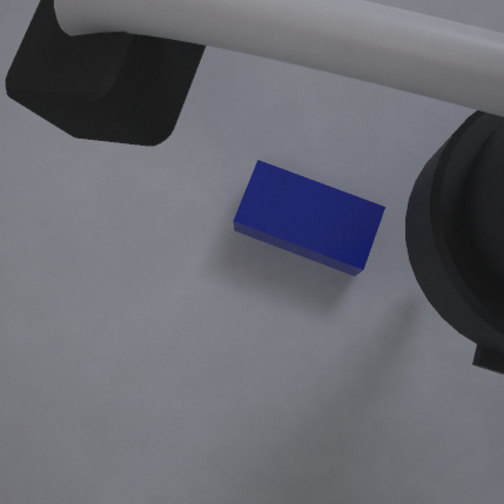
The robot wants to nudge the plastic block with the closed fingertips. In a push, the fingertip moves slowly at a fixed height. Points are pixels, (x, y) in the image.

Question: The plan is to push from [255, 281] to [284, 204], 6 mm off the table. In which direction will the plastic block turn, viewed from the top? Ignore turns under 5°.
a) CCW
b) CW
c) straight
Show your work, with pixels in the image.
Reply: In the image, it goes mostly up.
The center of mass is at [307, 219].
The push's line passes left of the center of mass.
Pushing up, left of the center of mass, turns it clockwise.
Answer: b
